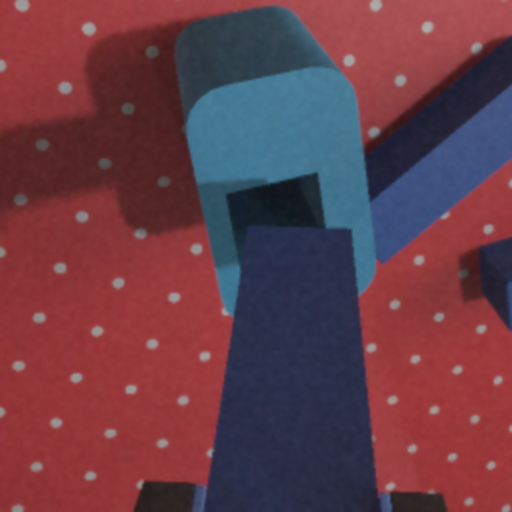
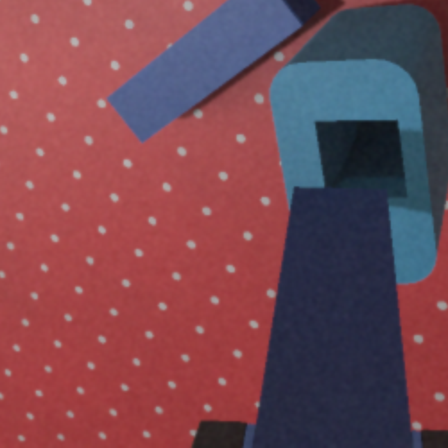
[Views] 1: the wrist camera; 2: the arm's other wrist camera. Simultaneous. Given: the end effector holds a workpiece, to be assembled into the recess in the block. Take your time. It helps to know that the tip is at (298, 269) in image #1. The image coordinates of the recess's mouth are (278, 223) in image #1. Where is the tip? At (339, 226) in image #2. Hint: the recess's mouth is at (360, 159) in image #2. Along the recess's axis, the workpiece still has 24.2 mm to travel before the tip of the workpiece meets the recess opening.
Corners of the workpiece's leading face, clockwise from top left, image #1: (251, 226), (348, 229), (345, 311), (251, 308)
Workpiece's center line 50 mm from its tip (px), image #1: (292, 492)
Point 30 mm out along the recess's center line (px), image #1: (307, 305)
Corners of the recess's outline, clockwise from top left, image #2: (314, 120), (398, 119), (407, 198), (326, 196)
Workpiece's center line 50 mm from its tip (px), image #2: (334, 423)
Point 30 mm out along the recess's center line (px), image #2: (331, 224)
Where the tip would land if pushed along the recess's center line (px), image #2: (362, 173)
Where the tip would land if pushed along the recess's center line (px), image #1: (277, 208)
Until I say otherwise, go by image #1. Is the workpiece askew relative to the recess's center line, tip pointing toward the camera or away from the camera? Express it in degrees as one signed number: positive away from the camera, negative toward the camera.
4
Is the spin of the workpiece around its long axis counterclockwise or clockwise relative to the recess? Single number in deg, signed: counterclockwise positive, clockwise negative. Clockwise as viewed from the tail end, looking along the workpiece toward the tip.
-9
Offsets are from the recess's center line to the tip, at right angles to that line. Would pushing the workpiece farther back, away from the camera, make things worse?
No
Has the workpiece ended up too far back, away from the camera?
No
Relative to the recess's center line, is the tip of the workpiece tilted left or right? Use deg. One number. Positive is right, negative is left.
13
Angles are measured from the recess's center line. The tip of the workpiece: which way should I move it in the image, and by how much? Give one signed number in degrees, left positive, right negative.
13°
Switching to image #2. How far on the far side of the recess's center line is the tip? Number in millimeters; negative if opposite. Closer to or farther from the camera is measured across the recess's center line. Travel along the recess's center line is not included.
3.8
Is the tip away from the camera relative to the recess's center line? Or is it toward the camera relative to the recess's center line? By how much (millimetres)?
Away, 3.8 mm
